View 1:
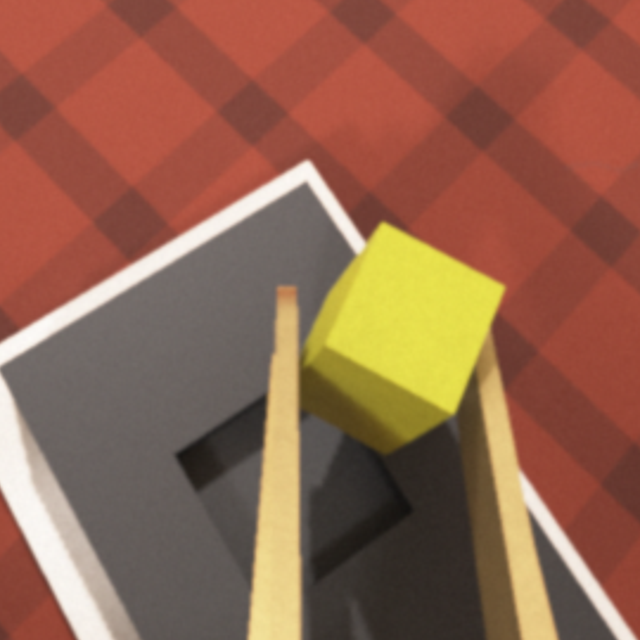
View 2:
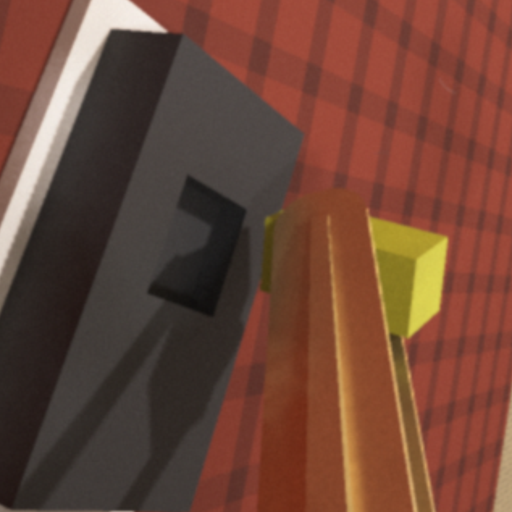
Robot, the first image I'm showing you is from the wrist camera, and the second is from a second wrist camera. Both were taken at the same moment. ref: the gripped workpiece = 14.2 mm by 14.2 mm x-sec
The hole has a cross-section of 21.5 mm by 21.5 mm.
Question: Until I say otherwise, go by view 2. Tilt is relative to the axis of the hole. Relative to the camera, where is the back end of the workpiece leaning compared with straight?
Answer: Away from the camera
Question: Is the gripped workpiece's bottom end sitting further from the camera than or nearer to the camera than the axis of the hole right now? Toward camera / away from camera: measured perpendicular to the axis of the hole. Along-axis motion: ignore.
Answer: further
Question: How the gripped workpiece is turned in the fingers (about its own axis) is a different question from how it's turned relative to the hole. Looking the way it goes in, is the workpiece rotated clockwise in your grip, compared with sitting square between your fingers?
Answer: Yes
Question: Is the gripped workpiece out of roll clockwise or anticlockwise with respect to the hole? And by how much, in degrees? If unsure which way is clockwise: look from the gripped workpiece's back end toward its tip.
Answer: 31° anticlockwise
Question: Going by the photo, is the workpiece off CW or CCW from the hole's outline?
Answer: It's off 31° CCW.
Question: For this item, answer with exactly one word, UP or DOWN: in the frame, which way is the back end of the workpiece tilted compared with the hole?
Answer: DOWN
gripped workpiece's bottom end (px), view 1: x=357, y=371
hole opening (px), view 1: x=293, y=482
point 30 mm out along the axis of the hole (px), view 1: x=319, y=444
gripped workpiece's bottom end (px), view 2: x=282, y=243
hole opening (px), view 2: x=200, y=248
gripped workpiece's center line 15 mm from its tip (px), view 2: x=352, y=264
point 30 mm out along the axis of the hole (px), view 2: x=344, y=281
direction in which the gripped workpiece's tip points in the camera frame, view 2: [-0.87, -0.17, 0.47]
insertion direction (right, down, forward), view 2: [-0.86, -0.10, 0.50]
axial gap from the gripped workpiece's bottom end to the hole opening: 9 mm
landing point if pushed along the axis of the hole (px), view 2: x=243, y=235
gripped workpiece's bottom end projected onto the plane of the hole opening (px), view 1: x=347, y=386
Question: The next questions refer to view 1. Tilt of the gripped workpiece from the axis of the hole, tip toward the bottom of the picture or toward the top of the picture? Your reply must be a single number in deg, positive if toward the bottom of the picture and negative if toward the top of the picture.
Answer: -1
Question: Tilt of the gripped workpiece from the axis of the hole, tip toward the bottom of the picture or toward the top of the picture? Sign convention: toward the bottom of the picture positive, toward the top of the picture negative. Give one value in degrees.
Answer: -1
